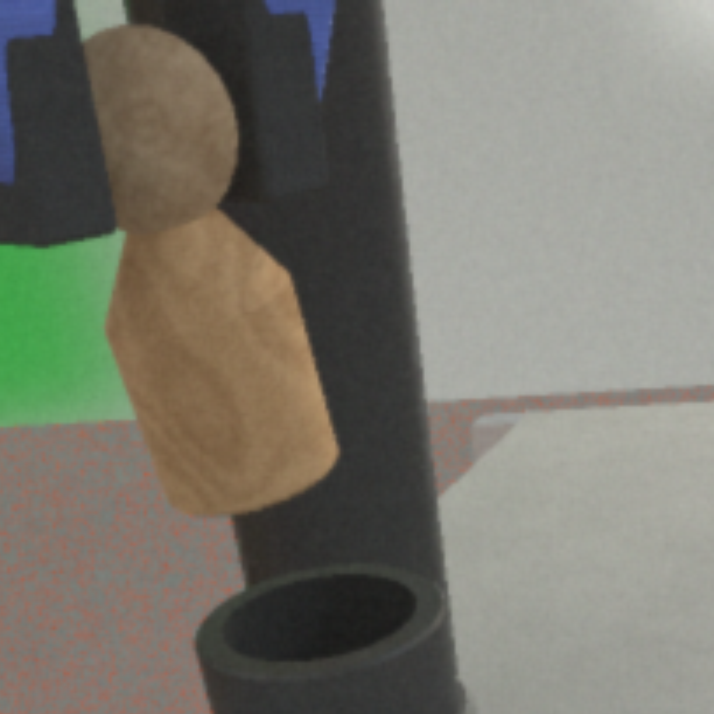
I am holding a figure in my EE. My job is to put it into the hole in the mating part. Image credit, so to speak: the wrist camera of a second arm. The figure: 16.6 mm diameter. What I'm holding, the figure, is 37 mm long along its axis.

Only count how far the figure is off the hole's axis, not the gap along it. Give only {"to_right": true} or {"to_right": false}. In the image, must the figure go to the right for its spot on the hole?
{"to_right": true}
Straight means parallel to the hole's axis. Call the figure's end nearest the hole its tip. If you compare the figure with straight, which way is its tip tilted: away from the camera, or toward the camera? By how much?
Away from the camera, 3.2 degrees
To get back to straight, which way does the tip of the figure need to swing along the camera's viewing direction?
Toward the camera
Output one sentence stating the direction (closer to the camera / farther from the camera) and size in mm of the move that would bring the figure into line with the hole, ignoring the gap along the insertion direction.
Move it 12 mm closer to the camera.
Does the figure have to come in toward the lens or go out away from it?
in
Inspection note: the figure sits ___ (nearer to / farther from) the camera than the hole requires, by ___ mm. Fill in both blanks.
Farther from, 12 mm
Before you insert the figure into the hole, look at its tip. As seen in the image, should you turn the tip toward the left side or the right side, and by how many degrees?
The left side, 5.4 degrees
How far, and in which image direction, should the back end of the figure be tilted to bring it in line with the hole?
5.4° to the right
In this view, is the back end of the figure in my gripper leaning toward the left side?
Yes
